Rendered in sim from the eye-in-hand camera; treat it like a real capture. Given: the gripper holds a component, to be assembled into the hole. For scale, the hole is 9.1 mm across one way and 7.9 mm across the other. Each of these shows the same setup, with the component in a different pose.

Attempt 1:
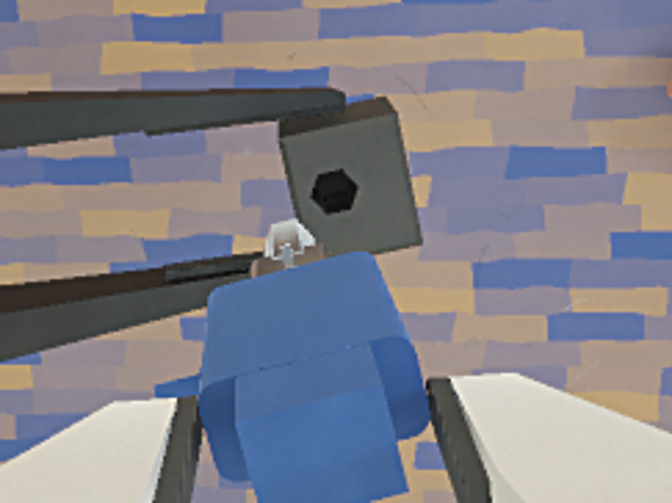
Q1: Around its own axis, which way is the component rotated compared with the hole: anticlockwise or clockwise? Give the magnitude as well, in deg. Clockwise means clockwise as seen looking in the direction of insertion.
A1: Anticlockwise, 2 deg

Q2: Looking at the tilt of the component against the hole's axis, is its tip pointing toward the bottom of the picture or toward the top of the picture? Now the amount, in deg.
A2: 0 deg

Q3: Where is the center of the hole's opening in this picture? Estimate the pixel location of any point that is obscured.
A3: [334, 192]

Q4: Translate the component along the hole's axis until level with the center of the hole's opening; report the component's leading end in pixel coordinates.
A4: [286, 204]

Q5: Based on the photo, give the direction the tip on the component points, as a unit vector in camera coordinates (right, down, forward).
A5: [-0.07, -0.21, 0.98]

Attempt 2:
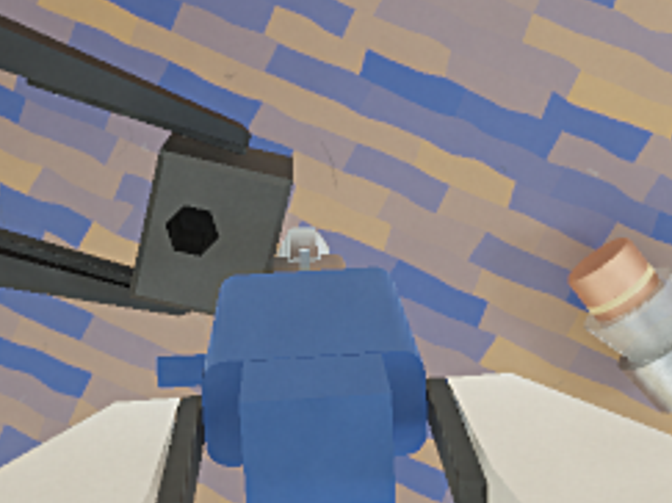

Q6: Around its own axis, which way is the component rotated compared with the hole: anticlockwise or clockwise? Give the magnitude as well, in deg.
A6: Anticlockwise, 16 deg

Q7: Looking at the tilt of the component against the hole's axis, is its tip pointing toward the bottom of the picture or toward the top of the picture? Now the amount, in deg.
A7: 0 deg

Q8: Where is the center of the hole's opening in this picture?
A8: [192, 230]

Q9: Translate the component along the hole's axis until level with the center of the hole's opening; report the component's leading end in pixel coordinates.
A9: [303, 242]

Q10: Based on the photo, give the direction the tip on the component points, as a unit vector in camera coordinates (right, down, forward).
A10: [-0.03, -0.19, 0.98]

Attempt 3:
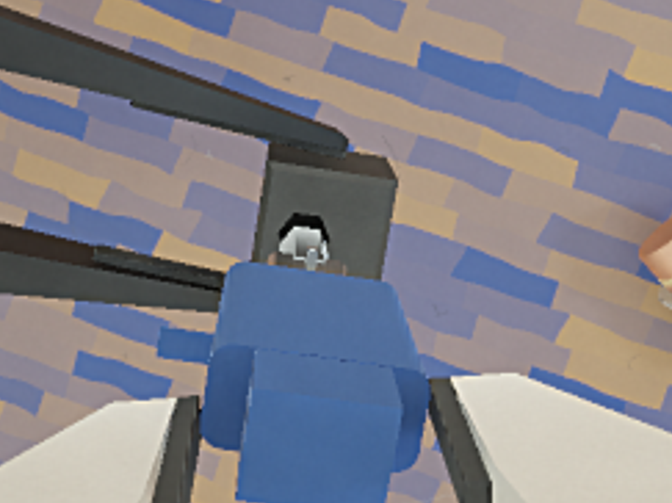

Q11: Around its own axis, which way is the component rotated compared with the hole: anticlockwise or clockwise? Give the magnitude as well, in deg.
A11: 0 deg

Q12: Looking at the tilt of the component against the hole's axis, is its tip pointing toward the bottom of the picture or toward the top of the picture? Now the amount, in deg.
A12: 0 deg

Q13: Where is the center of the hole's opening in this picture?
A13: [303, 237]

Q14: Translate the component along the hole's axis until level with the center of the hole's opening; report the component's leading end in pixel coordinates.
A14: [302, 235]

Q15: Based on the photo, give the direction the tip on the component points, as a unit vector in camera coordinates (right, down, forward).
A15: [-0.03, -0.19, 0.98]

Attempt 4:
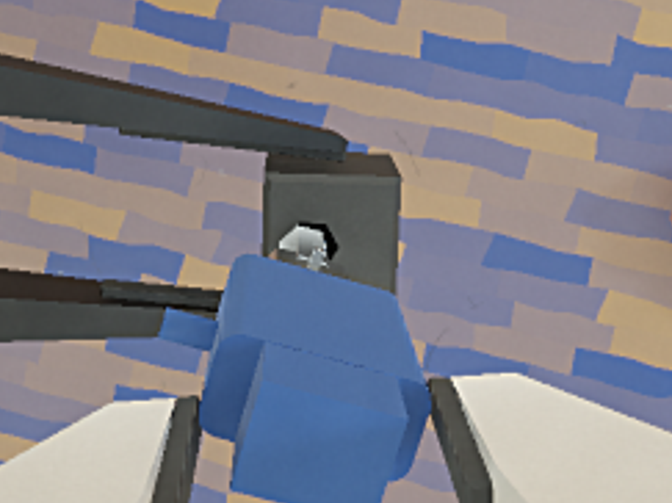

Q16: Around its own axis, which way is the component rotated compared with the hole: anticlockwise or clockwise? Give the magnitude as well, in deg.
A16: Clockwise, 15 deg

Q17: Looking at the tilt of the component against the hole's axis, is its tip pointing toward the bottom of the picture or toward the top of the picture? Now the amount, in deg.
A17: 0 deg

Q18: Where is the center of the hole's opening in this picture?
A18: [311, 246]

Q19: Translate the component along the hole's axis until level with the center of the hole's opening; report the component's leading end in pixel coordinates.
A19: [303, 245]

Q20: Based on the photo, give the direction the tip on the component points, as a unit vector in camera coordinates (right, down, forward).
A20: [-0.03, -0.19, 0.98]

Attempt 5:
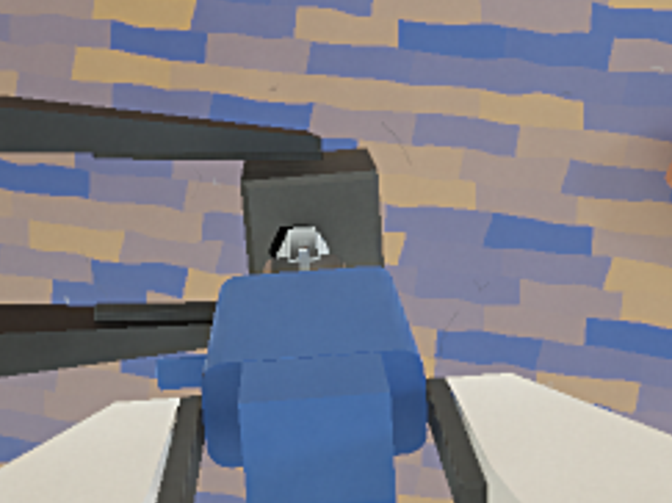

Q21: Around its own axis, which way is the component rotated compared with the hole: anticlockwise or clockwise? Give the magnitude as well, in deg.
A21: Clockwise, 1 deg

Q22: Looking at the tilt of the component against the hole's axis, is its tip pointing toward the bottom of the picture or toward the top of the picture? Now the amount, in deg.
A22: 0 deg

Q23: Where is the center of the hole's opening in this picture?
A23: [295, 249]

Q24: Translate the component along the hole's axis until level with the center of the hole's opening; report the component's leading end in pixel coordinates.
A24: [303, 245]

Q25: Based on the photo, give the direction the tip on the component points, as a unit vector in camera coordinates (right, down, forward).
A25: [-0.03, -0.19, 0.98]

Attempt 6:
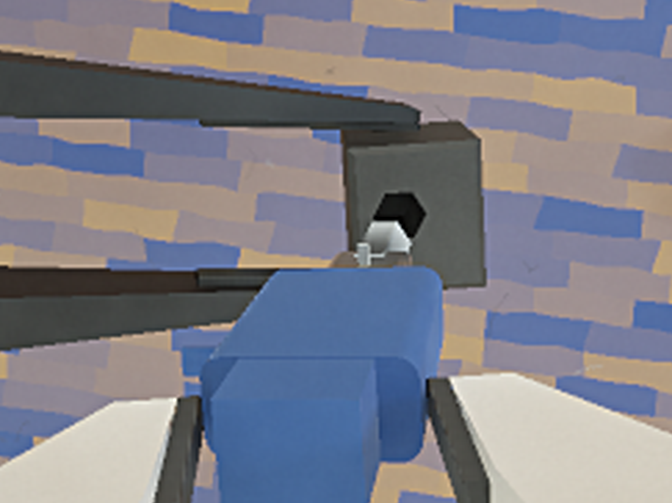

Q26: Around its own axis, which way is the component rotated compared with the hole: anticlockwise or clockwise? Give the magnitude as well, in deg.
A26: 0 deg

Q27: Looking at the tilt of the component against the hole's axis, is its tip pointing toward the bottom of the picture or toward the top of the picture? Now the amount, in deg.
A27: Up, 1 deg

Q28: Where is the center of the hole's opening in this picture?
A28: [399, 215]

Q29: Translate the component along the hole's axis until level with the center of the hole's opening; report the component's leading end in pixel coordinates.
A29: [381, 230]

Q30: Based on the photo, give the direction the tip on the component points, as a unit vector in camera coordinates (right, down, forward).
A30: [0.18, -0.21, 0.96]

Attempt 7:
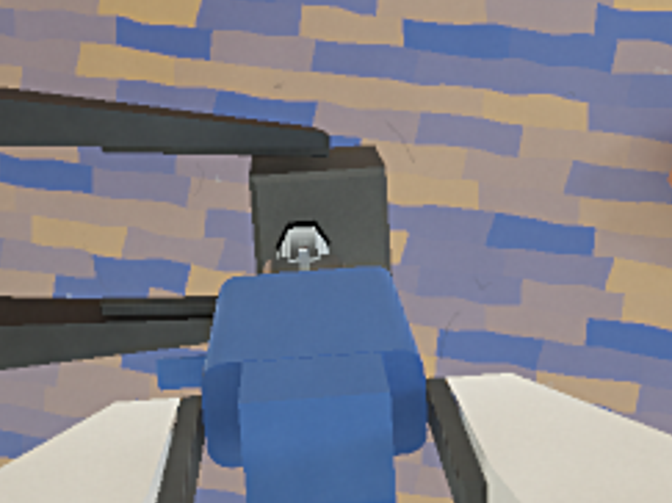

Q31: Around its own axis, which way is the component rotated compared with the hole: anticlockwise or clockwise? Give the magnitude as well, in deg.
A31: 0 deg

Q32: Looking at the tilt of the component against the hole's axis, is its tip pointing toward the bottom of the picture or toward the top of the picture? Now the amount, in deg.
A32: 0 deg

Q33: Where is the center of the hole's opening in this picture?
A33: [303, 244]

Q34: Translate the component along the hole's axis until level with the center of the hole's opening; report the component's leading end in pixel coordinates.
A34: [303, 244]

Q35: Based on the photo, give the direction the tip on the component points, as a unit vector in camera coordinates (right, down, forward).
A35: [-0.03, -0.19, 0.98]

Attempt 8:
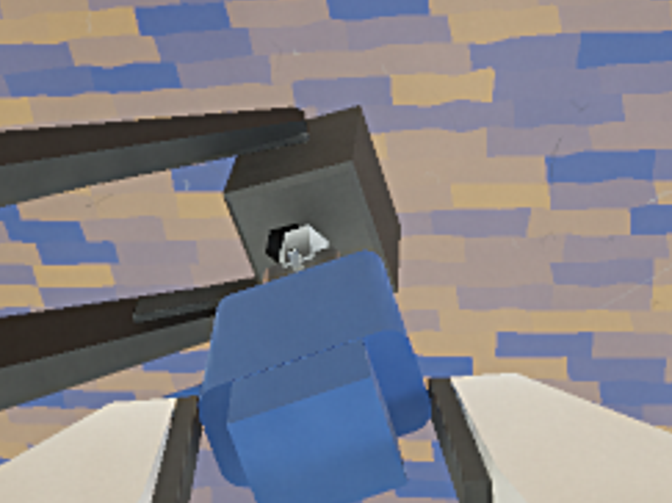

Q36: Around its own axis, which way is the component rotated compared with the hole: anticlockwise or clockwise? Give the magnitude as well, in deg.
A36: Anticlockwise, 1 deg

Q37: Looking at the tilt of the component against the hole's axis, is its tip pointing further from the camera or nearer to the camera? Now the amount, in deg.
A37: Further, 16 deg

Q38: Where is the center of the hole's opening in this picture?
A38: [290, 246]

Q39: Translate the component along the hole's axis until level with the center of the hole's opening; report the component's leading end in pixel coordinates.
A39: [306, 236]

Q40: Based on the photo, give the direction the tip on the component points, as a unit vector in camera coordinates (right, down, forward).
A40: [-0.03, -0.19, 0.98]
